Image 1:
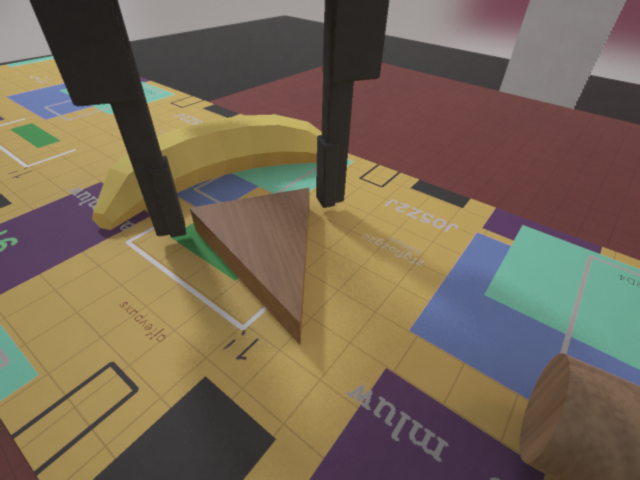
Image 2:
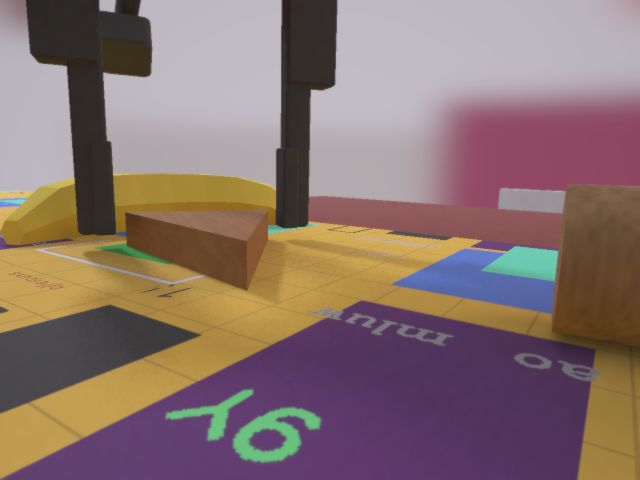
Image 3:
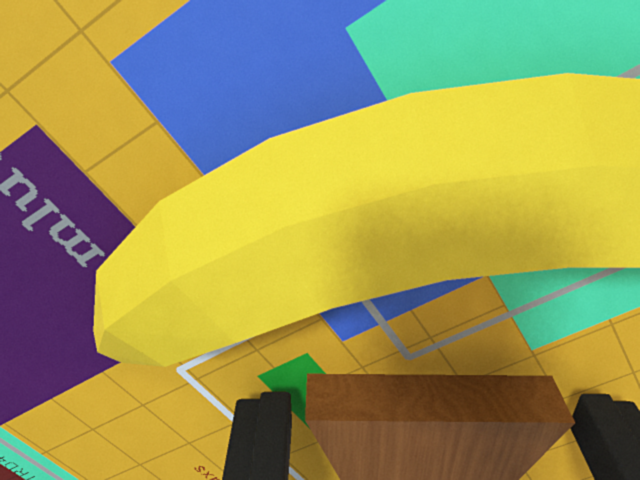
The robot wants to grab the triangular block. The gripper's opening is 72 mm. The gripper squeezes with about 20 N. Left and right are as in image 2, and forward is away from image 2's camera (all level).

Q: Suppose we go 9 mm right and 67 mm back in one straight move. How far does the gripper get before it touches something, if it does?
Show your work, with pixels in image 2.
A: Path of the gripper's tip: [203, 229] to [177, 260]
Height above the table: 7 mm to 7 mm
Nothing is in the way.
Answer: All the way
